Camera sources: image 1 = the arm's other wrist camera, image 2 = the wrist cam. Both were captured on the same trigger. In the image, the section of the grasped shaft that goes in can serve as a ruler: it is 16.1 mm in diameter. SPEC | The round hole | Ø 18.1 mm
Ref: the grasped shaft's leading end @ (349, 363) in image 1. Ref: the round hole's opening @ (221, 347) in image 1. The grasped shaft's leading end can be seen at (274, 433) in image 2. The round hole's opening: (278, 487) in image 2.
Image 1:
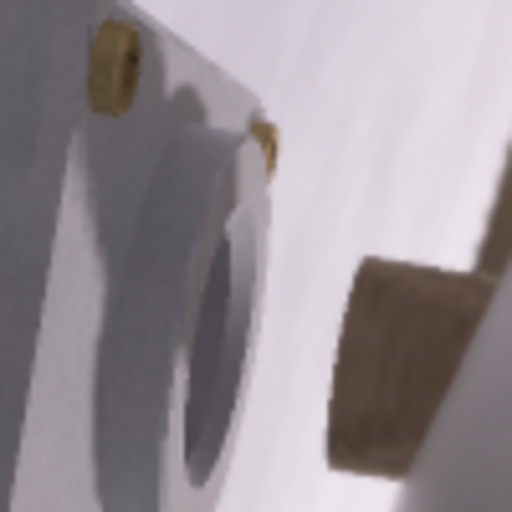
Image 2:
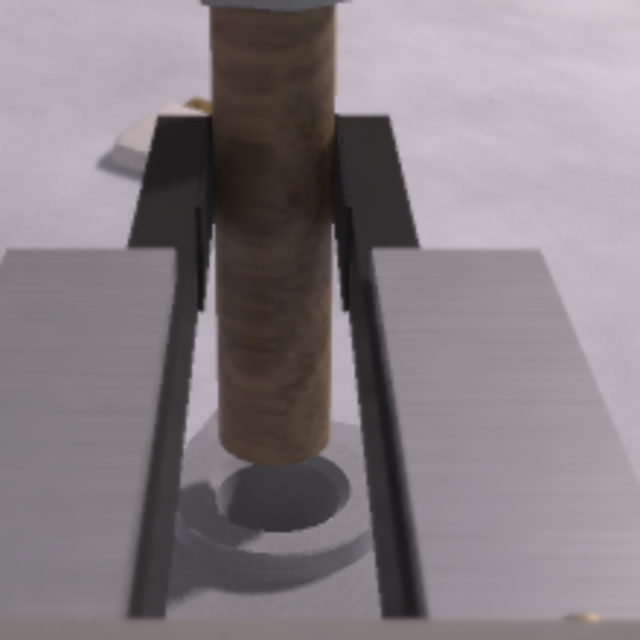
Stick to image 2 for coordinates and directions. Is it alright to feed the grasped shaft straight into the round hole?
Yes. It's lined up and straight, so guide it straight in.
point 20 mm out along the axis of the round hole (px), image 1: (494, 393)
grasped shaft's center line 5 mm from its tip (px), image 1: (417, 374)
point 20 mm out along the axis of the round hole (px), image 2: (278, 367)
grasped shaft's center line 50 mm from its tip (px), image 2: (273, 102)
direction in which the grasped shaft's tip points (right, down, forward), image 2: [0.00, 0.93, 0.36]
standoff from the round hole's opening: 9 mm
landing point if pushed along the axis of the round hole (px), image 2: (274, 488)
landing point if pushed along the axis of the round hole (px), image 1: (221, 341)
